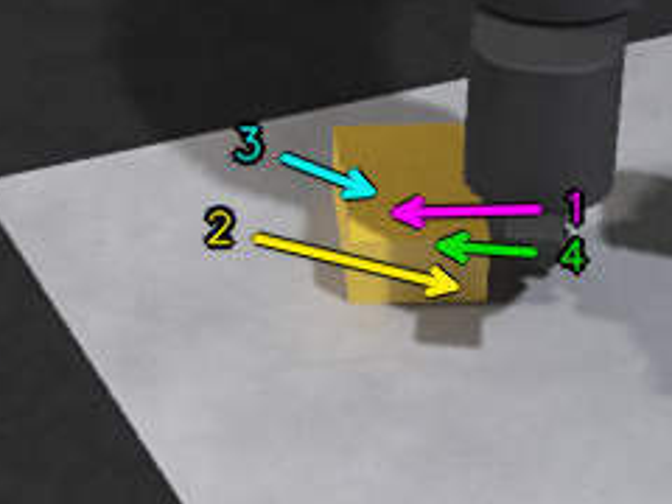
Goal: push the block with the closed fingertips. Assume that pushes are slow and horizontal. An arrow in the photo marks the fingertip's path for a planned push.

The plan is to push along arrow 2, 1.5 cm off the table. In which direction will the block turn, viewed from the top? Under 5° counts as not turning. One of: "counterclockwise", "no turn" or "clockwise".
counterclockwise
